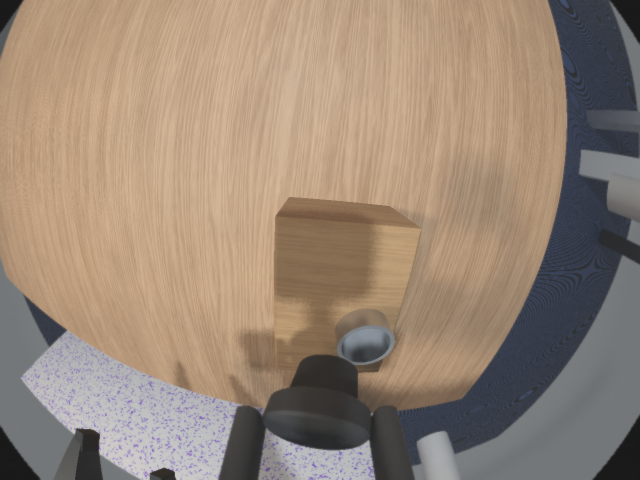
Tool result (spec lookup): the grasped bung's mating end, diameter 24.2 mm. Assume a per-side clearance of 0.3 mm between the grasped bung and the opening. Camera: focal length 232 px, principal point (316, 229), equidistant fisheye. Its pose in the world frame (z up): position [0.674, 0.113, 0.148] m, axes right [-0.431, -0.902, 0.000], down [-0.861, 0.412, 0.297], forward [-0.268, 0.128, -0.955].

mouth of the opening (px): (366, 346)
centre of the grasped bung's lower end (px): (327, 372)
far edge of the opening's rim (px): (367, 361)
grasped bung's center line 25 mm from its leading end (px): (315, 430)
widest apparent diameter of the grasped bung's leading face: 60 px
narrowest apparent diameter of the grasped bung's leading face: 32 px
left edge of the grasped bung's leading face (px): (299, 371)
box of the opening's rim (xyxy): [341, 328, 390, 362]
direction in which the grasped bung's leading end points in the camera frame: [0.19, -0.34, 0.92]
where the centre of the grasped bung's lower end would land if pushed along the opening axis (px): (325, 331)
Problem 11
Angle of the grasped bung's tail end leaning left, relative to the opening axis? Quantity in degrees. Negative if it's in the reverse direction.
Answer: 11.2
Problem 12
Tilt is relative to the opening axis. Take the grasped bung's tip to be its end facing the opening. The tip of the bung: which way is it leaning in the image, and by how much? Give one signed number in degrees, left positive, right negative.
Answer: -11.2°
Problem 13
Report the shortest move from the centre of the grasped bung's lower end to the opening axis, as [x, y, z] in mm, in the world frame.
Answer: [-19.5, -13.1, 0.0]
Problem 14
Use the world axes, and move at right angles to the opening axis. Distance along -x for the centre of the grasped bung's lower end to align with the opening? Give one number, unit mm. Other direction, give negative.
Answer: 19.5
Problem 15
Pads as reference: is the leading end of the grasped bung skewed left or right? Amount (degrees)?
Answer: right, 10.9°
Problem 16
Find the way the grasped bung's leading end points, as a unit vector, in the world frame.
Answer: [-0.04, -0.19, -0.98]
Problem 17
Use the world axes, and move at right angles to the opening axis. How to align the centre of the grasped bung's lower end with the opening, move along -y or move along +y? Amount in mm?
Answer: -y, 13.1 mm
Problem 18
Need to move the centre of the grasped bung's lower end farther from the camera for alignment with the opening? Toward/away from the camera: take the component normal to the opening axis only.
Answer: yes
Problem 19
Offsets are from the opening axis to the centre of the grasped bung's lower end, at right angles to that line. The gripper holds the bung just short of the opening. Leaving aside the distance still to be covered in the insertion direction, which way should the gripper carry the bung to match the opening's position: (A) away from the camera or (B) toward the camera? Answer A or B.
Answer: A
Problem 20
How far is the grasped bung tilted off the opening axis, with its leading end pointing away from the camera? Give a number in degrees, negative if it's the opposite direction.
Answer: -0.7
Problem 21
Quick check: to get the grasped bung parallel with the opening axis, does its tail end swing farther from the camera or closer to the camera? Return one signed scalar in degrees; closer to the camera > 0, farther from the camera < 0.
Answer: 0.7
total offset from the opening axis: 23.5 mm
